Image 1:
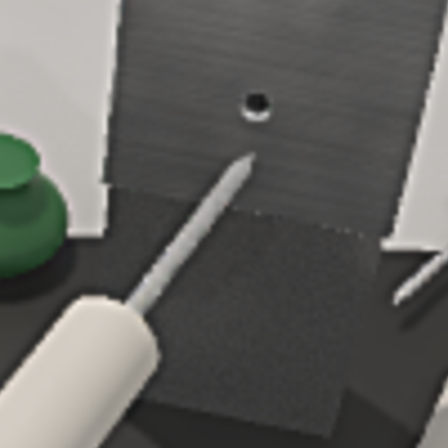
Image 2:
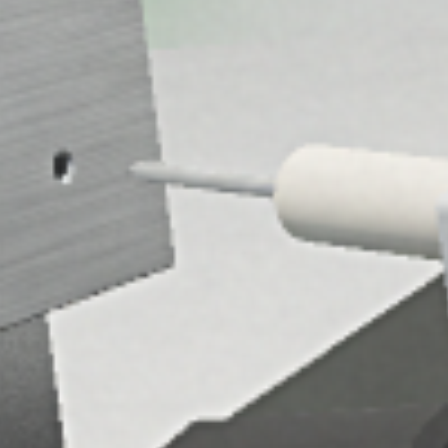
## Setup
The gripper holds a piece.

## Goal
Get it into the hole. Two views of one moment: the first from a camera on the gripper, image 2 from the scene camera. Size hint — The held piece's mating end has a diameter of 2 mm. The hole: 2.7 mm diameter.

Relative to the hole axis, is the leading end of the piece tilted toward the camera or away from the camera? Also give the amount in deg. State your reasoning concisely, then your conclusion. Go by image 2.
Leading end at [125, 169]
30 mm back along its center line: [299, 191]
If it were straight, that would be at [357, 164]
The difference has a component of 47.6 px toward the camera
At about 5.55 px/mm, that's 47.6 / 5.55 = 8.6 mm
Its rear end leans asin(8.6 / 30) = 17° that way, so its leading end points away from the camera
Answer: away, 17°
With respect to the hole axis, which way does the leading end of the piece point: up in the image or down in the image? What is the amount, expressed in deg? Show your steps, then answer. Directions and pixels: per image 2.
Leading end at [125, 169]
30 mm back along its center line: [299, 191]
If it were straight, that would be at [357, 164]
The difference has a component of 25.7 px down in the image
At about 9.84 px/mm, that's 25.7 / 9.84 = 2.6 mm
Its rear end leans asin(2.6 / 30) = 5° that way, so its leading end points up in the image
Answer: up, 5°
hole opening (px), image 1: [256, 106]
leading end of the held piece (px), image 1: [252, 154]
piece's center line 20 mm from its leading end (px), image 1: [169, 264]
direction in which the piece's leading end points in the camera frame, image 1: [0.55, -0.63, 0.55]
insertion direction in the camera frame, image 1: [0.28, -0.69, 0.67]
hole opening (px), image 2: [63, 166]
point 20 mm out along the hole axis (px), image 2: [212, 163]
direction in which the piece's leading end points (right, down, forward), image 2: [-0.64, -0.05, 0.77]
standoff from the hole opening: 8.0 mm
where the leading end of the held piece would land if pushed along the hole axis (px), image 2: [67, 171]
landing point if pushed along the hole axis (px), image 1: [260, 111]
